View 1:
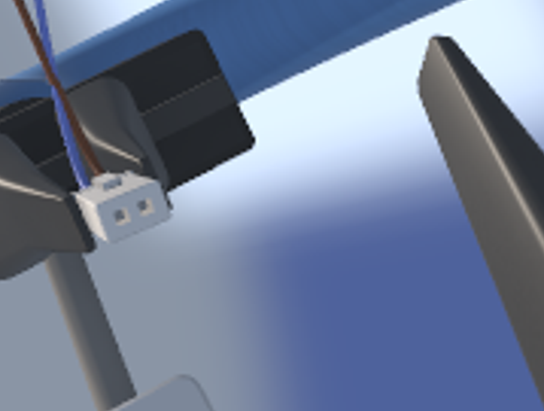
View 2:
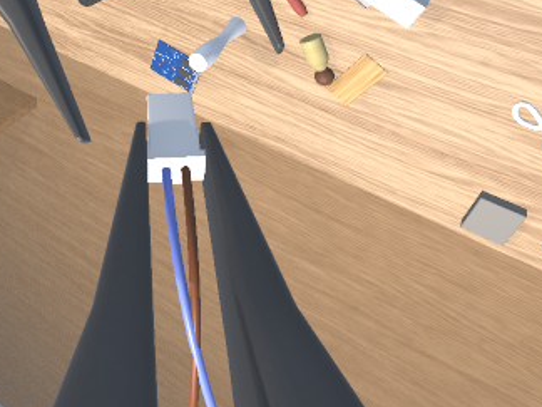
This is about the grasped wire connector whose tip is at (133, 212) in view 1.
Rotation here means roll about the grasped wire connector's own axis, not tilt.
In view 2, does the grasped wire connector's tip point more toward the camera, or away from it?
Away
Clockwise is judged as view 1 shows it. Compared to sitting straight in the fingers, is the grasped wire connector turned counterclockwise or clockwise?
Clockwise
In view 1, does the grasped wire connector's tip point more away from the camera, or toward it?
Toward
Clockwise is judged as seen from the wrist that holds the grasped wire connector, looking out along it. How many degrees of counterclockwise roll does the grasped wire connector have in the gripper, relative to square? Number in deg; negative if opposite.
4.9
